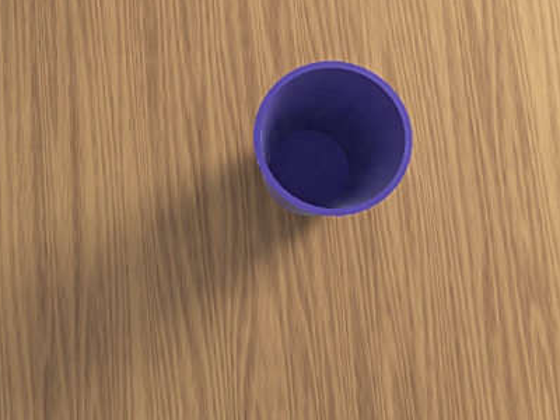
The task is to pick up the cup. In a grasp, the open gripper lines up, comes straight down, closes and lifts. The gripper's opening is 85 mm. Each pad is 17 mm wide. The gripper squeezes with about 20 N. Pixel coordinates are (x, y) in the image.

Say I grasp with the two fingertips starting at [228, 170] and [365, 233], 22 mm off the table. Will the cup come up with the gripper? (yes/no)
yes
